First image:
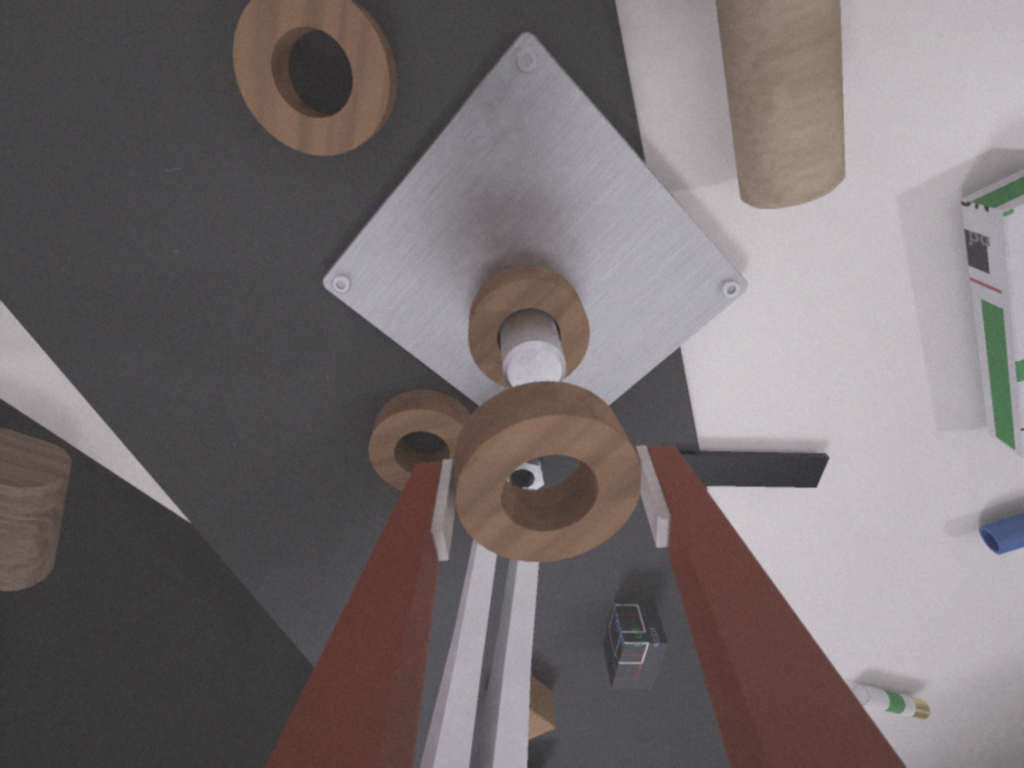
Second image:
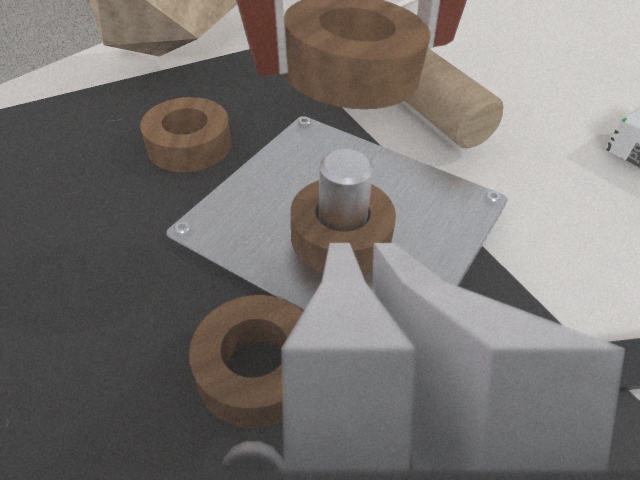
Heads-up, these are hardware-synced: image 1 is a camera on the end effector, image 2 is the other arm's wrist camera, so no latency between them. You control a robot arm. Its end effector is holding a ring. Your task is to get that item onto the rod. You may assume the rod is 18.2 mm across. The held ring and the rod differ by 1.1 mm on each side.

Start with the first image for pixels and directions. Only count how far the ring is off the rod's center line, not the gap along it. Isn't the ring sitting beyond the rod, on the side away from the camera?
Yes
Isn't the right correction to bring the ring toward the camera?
Yes
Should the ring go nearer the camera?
Yes
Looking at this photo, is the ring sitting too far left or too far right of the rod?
It's sitting too far left.
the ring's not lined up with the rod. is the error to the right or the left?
to the left
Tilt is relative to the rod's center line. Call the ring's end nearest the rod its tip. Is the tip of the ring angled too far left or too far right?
Too far left
